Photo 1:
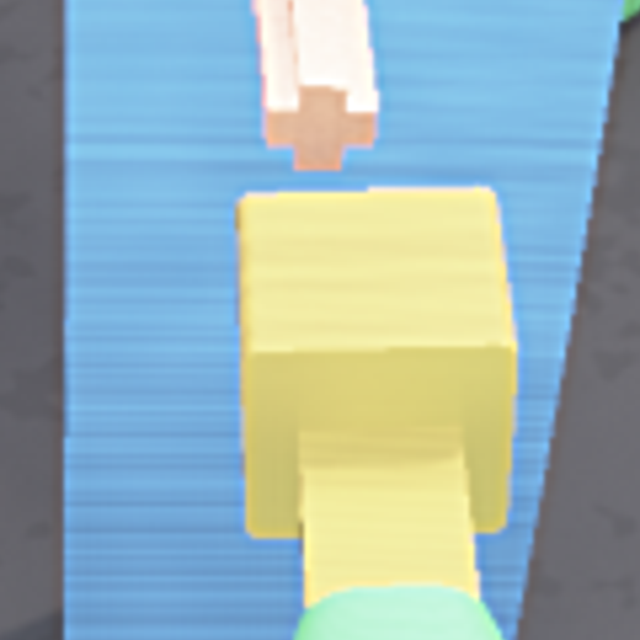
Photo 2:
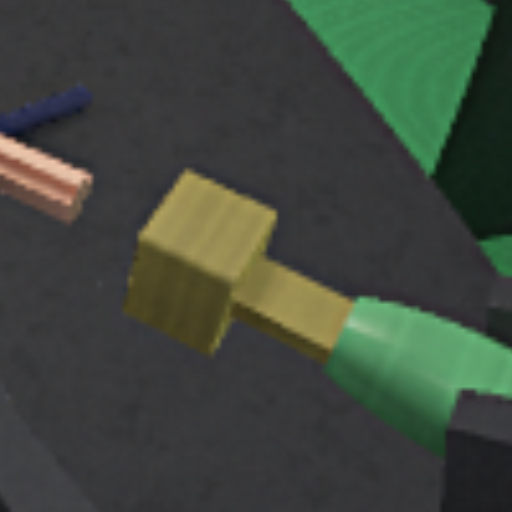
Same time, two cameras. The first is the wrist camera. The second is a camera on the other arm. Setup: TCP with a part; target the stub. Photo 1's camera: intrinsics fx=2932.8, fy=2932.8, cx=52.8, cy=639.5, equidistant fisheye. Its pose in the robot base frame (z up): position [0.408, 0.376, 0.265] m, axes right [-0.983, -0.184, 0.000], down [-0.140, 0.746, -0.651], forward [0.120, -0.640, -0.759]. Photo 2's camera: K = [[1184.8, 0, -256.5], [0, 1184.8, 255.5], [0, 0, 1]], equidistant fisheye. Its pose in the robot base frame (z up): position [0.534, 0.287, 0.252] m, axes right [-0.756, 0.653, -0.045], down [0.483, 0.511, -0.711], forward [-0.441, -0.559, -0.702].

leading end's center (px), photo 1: (365, 284)
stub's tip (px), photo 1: (321, 128)
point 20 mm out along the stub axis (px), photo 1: (342, 328)
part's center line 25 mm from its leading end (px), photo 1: (388, 564)
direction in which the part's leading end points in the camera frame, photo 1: [0.02, -0.76, 0.65]
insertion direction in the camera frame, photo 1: [0.00, -0.76, 0.65]
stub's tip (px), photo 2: (79, 199)
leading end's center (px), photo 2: (154, 241)
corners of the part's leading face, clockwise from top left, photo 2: (187, 166), (167, 245), (119, 314), (138, 236)
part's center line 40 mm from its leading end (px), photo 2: (397, 362)
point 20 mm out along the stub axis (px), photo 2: (201, 256)
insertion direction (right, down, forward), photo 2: [-0.78, -0.41, 0.47]
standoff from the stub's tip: 12 mm
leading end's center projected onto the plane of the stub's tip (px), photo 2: (82, 208)
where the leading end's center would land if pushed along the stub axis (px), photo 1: (351, 167)
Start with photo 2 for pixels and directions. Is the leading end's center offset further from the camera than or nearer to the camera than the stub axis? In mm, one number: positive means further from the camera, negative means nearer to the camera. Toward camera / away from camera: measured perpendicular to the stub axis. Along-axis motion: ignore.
+4
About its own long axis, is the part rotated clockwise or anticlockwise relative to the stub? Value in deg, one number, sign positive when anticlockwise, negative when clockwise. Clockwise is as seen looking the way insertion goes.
+4
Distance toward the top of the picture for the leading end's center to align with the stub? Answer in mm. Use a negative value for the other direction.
+1
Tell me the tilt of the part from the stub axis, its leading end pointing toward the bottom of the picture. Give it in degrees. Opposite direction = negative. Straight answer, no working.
-1
